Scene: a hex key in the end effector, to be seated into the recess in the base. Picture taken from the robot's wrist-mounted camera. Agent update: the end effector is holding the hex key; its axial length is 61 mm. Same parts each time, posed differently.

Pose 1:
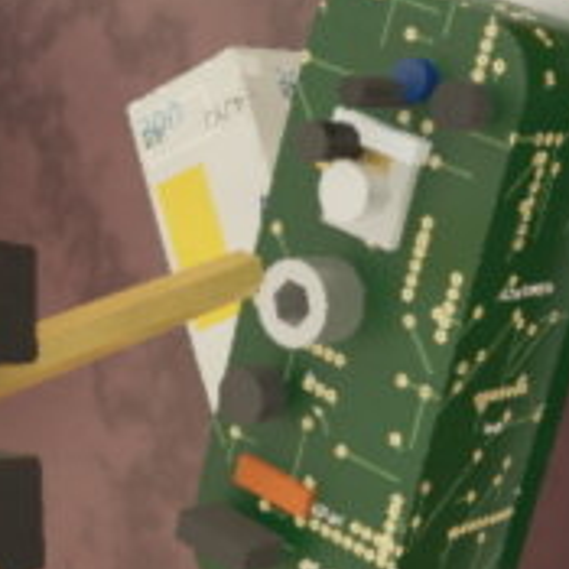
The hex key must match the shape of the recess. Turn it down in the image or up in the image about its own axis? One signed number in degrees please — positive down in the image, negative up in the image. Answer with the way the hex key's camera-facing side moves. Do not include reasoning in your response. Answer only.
-2
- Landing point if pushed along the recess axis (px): (302, 266)

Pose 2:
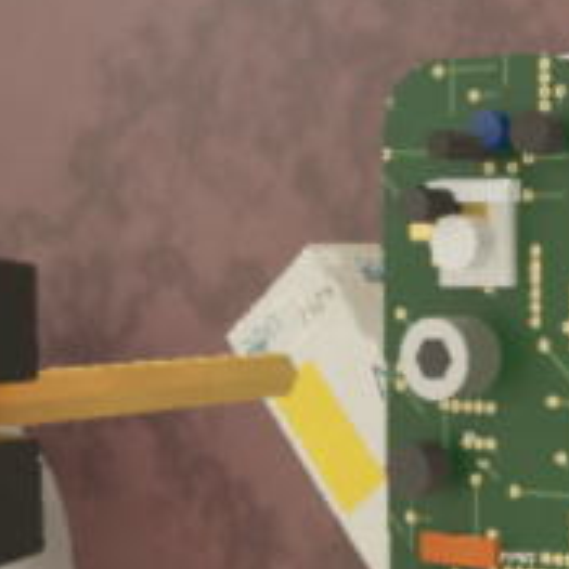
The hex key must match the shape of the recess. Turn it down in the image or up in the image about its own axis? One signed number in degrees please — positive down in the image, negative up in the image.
0
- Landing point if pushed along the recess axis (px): (433, 359)

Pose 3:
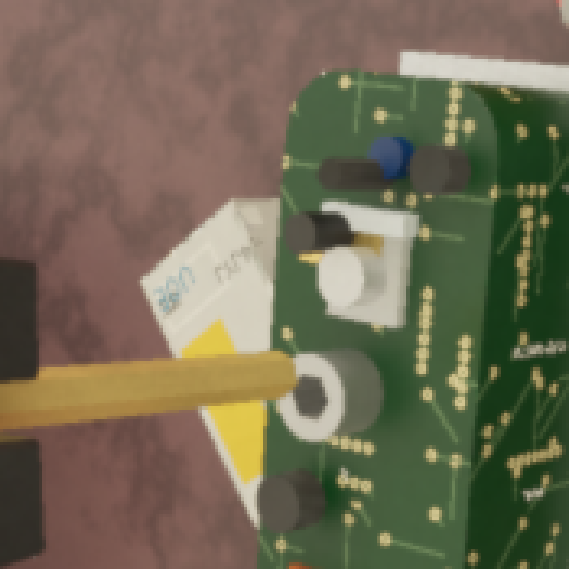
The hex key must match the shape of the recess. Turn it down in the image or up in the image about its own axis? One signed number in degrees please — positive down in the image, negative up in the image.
-10
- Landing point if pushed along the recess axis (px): (340, 365)
